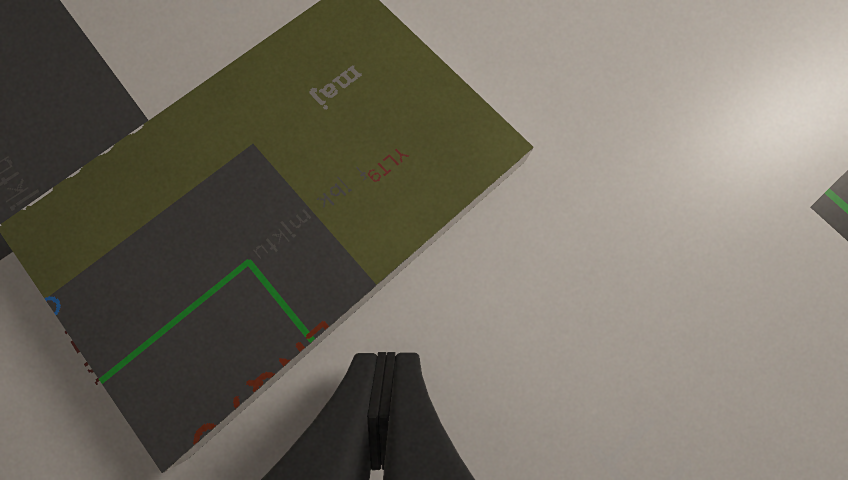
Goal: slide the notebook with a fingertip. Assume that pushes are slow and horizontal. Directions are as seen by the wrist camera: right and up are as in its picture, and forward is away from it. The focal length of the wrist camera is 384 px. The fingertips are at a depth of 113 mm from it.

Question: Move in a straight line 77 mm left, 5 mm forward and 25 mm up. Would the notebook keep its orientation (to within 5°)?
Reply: No.

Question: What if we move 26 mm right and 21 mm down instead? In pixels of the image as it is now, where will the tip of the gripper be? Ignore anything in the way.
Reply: (476, 446)

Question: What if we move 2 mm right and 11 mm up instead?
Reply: (394, 338)
